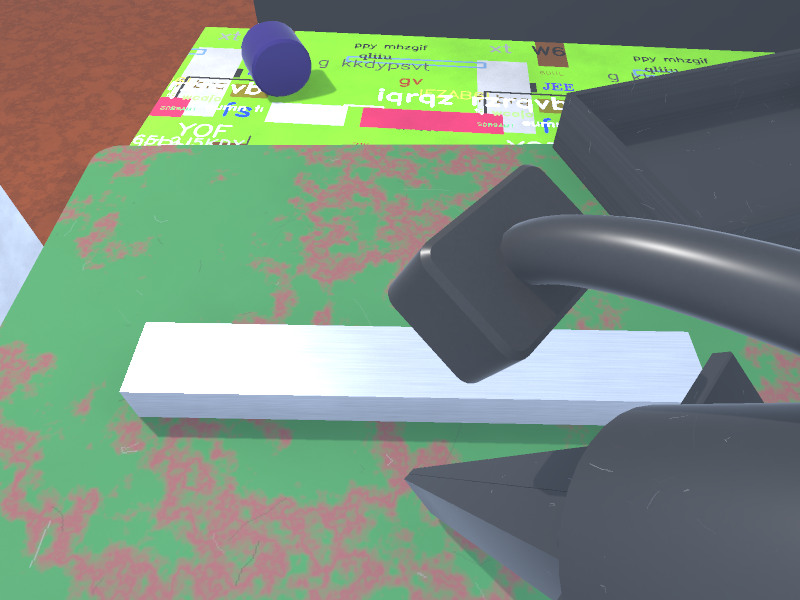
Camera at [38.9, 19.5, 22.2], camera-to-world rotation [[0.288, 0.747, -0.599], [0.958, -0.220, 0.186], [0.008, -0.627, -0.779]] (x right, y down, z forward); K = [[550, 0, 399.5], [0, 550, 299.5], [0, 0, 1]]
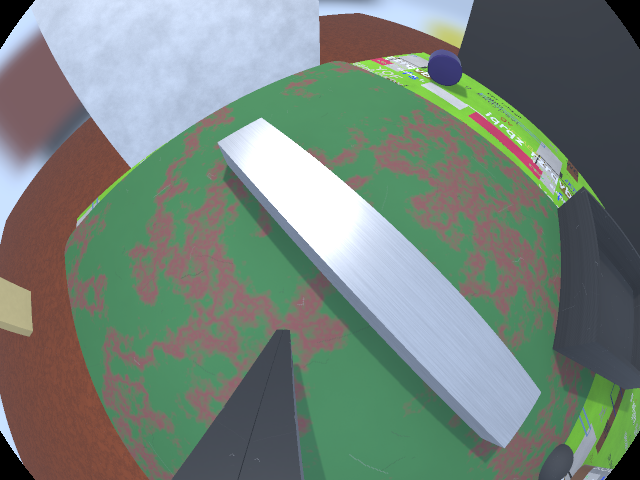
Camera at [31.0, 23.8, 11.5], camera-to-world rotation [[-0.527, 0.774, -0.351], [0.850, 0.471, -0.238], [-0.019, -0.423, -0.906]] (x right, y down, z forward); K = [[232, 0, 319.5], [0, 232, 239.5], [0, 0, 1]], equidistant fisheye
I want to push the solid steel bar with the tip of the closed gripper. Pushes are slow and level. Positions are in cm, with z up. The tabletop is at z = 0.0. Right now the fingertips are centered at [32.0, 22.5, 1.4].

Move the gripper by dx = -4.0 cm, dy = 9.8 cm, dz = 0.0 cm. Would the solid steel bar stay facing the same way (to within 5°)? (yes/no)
no
